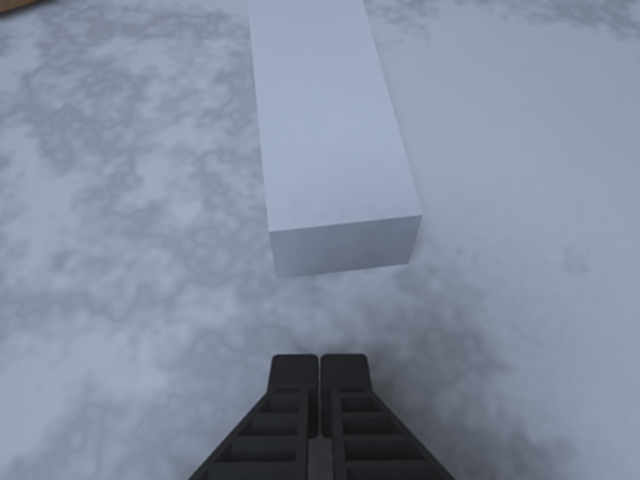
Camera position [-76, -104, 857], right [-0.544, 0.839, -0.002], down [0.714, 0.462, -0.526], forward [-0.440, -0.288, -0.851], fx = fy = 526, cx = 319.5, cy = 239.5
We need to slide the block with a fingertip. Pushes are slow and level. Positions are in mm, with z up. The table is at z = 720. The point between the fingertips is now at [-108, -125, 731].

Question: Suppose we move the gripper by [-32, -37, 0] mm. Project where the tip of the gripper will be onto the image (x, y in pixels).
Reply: [273, 217]

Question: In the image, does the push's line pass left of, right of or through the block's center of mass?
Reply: Left of it

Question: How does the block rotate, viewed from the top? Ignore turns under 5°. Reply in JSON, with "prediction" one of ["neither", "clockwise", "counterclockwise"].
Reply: {"prediction": "clockwise"}
